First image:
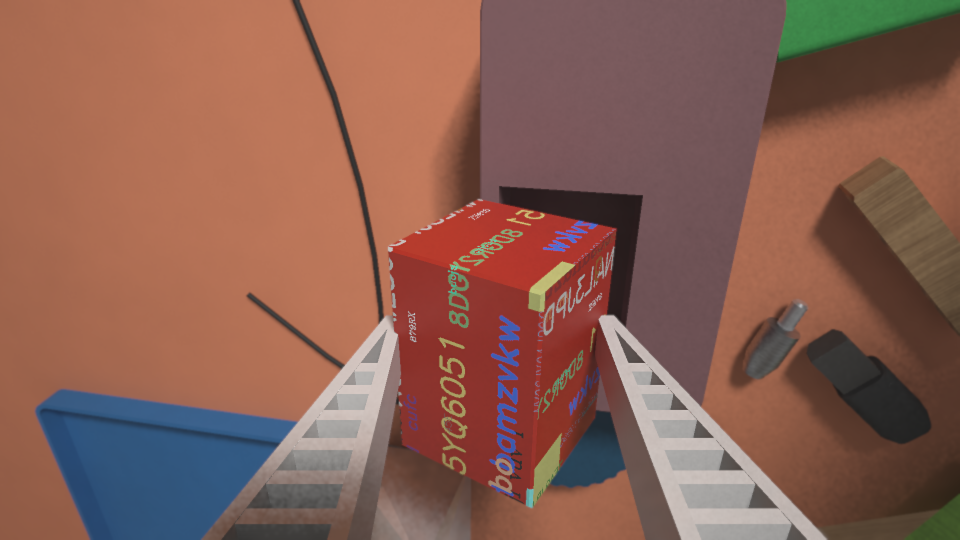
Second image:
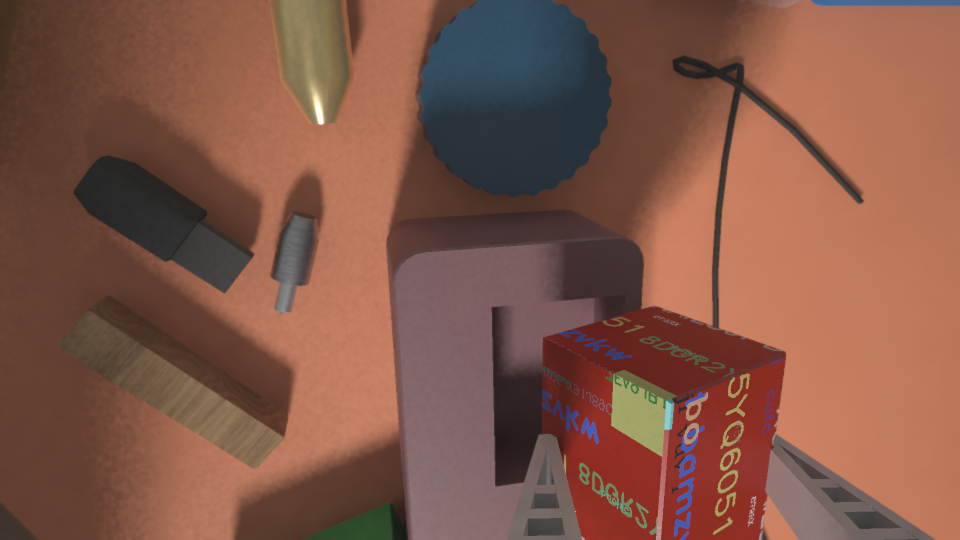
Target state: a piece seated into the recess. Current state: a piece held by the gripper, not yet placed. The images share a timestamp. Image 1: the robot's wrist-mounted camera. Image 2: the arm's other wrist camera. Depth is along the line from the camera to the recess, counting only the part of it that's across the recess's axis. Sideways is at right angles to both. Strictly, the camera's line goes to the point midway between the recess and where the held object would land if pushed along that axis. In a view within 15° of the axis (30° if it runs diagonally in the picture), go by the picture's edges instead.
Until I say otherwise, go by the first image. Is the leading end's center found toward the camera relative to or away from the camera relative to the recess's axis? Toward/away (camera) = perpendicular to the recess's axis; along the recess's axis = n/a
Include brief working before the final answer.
The first image: leading end at (539, 309), recess at (562, 283)
The second image: leading end at (596, 418), recess at (558, 393)
Let g be the gap along the axis, d the offset away from the first image's camera, and s the offset to the right in the first image
s ≈ -5.1 mm
In the first image it looks 7.9 mm out along the axis: 0.46 g + 0.88 d + 0.03 s = 7.9
In the second image it looks 10.7 mm out along the axis: 0.55 g - 0.66 d - 0.51 s = 10.7
Solving: g = 15.8 mm, d = 0.9 mm
Answer: away
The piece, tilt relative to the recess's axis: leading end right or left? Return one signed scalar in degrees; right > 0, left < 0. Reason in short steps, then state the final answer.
Leading end at (539, 309)
30 mm back along its center line: (478, 365)
If it were straight, that would be at (524, 377)
The difference has a component of 48.3 px left
At about 4.46 px/mm, that's 48.3 / 4.46 = 10.8 mm
Its tail end leans asin(10.8 / 30) = 21° that way, so its leading end points right
Answer: 21
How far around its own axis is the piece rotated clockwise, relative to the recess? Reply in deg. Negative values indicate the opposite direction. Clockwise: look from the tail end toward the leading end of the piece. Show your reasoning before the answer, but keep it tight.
Across its leading end, its midline runs from (481, 292) to (603, 329)
Matched to the recess, that would run from (481, 292) to (603, 329)
So it's rolled about 0°
Answer: 0
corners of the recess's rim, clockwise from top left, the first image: (499, 186), (643, 195), (620, 369), (496, 355)
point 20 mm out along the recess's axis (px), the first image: (557, 318)
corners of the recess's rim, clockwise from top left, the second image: (491, 307), (625, 295), (617, 468), (495, 486)
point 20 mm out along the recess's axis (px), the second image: (583, 429)
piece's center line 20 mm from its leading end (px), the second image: (656, 454)
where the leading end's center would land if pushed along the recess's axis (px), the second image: (575, 390)
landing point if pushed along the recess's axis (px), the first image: (545, 282)
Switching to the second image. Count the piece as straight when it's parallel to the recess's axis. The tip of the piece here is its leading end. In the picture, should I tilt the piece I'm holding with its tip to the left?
No
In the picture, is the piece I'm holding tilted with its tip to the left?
Yes
